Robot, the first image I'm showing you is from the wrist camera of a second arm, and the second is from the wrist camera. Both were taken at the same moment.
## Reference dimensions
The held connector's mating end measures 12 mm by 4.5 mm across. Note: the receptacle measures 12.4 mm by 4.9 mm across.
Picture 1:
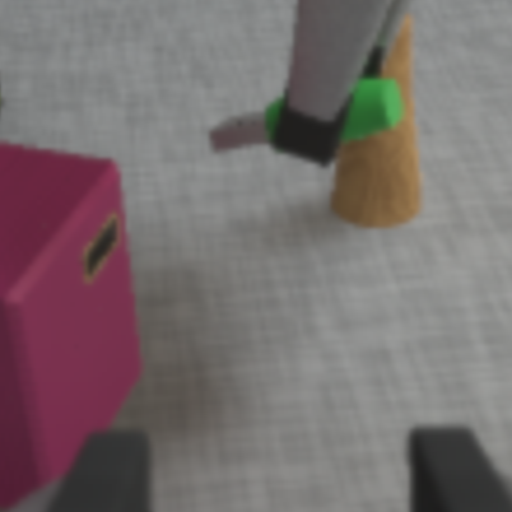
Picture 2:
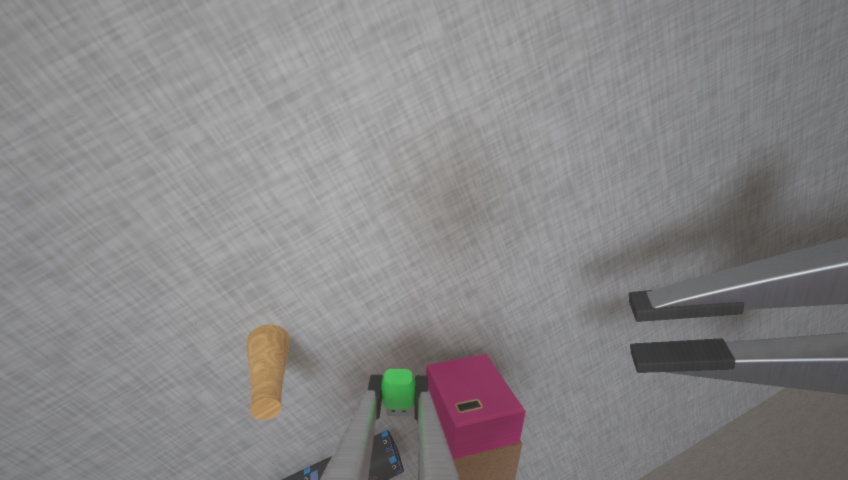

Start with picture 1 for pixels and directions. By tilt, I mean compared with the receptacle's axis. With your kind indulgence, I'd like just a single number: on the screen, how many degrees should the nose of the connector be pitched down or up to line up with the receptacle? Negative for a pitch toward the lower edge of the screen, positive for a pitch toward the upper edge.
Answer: +17°

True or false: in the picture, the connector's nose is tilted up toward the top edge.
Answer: False

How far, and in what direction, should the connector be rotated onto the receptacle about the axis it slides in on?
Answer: 17 degrees counterclockwise

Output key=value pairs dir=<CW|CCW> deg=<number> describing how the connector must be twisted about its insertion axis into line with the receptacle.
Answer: dir=CCW deg=17

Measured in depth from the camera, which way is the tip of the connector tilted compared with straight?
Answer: Away from the camera

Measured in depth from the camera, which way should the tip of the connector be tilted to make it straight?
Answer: Toward the camera

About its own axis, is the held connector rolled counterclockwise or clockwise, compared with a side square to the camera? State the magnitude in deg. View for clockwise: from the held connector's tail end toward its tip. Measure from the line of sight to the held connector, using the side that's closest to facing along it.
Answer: Unclear from this view: somewhere between 9° clockwise and 26° counterclockwise. I'd look again from closer, or from another side.

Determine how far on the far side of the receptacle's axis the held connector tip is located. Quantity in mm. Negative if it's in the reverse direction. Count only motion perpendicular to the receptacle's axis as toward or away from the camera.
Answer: +31.9
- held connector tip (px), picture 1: [220, 135]
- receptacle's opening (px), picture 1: [101, 247]
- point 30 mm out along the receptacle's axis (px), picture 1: [266, 277]
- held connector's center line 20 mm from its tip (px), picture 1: [317, 117]
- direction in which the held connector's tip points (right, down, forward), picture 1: [-0.92, 0.12, 0.38]
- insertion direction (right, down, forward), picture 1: [-0.94, -0.17, 0.29]
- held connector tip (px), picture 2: [398, 411]
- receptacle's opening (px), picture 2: [468, 405]
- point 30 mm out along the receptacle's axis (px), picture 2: [473, 362]
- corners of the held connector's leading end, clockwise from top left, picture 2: [387, 407], [410, 407], [410, 416], [386, 416]
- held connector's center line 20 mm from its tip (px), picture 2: [398, 392]
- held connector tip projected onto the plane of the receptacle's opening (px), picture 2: [398, 422]
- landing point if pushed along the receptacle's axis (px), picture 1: [184, 129]

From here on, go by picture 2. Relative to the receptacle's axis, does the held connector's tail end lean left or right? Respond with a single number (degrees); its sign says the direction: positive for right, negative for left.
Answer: +1

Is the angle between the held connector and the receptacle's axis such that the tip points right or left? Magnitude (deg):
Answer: 1° left
